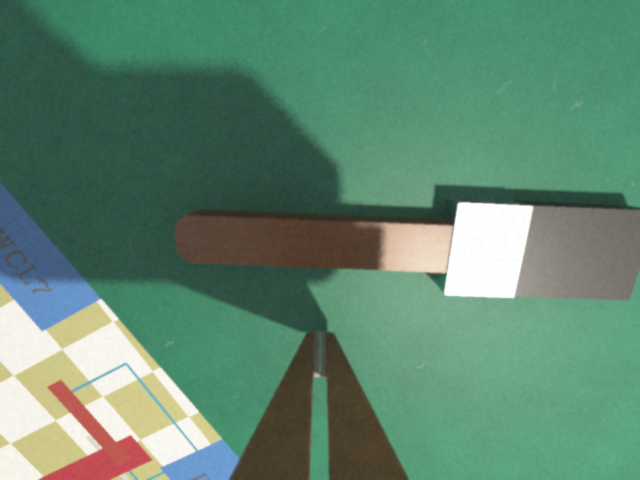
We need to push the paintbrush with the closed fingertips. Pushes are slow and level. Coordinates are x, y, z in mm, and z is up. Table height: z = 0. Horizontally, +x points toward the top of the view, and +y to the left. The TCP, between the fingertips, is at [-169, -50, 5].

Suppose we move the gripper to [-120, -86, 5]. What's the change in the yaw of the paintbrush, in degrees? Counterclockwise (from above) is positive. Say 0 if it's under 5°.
-12
